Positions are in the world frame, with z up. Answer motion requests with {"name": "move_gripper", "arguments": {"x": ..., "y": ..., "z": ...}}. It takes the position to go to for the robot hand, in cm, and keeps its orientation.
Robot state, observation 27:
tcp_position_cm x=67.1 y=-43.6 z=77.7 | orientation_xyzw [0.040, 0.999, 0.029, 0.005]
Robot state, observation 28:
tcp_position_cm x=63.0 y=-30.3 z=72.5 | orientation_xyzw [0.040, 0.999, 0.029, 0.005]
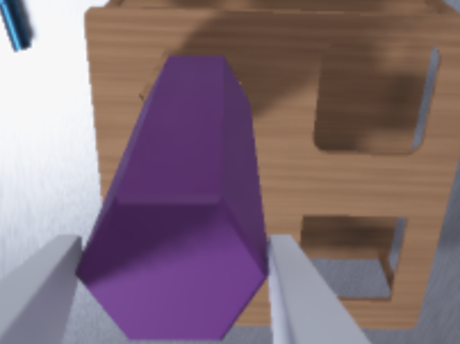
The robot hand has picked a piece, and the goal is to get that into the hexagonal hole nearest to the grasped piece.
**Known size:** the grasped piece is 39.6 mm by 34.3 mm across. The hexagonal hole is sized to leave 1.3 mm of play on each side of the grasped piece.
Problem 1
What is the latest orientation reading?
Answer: [0.040, 0.999, 0.029, 0.005]
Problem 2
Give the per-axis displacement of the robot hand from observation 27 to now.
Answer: x=-4.1 y=13.3 z=-5.2
